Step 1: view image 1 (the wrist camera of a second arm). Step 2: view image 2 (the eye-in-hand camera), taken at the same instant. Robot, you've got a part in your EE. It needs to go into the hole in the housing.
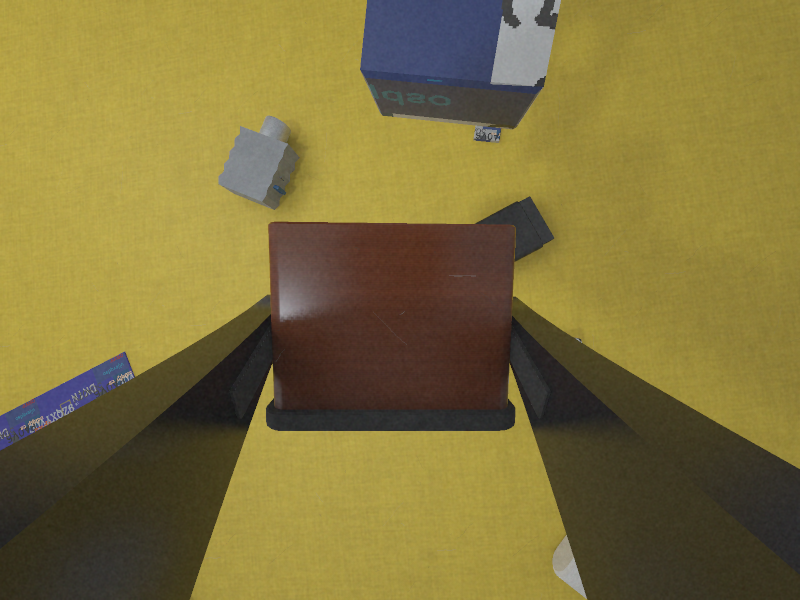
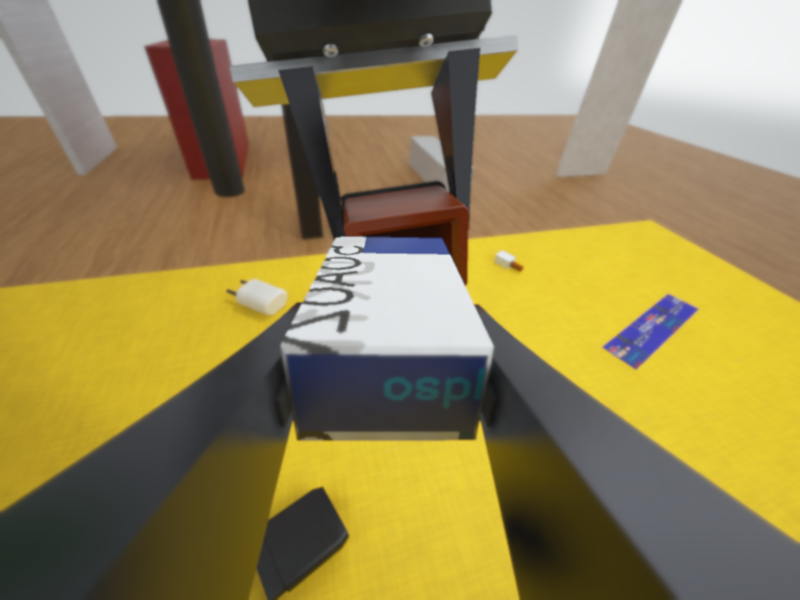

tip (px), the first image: [447, 106]
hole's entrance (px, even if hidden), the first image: [393, 231]
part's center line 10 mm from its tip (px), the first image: [455, 49]
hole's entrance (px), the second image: [410, 258]
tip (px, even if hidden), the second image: [389, 267]
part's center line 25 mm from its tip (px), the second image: [388, 305]
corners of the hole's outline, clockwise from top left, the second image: [362, 237], [453, 223], [454, 277], [371, 291]
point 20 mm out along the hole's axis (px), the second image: [422, 282]
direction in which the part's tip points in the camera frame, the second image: [-0.02, -0.45, 0.89]
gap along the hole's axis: 23.6 mm
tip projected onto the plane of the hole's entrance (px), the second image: [380, 240]
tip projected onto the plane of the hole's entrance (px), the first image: [444, 228]

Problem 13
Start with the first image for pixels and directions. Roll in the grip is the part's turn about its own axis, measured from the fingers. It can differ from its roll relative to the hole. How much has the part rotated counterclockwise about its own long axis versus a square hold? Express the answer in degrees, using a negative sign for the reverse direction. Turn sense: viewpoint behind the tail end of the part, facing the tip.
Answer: 0.0

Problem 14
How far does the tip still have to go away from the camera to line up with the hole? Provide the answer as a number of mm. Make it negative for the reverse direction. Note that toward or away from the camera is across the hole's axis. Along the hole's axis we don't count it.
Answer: 8.2

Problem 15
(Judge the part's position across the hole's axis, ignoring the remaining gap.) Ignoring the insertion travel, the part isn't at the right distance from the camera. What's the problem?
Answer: It's too close to the camera.

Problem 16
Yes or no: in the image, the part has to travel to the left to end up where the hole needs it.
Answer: Yes

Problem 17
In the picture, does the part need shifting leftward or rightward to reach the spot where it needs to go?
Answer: It needs shifting leftward.

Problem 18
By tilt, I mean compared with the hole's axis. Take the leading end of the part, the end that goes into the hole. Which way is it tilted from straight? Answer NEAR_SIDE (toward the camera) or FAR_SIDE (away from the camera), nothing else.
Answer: FAR_SIDE

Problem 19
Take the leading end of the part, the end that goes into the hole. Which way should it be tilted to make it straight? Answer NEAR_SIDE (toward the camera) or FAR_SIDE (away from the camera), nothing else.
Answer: NEAR_SIDE

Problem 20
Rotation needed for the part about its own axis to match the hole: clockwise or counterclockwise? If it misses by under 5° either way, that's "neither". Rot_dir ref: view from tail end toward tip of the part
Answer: counterclockwise

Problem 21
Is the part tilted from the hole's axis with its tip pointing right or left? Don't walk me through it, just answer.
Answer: left

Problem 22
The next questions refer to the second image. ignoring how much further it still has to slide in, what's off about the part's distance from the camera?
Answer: it's too close

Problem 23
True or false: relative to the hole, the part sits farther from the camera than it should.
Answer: False
